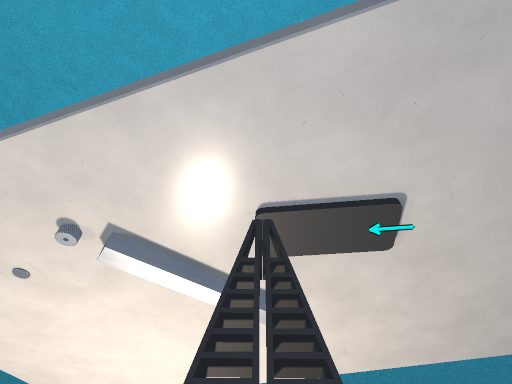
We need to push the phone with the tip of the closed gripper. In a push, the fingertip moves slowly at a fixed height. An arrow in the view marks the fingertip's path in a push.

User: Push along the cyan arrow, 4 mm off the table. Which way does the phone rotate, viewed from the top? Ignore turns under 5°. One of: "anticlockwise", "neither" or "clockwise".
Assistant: neither
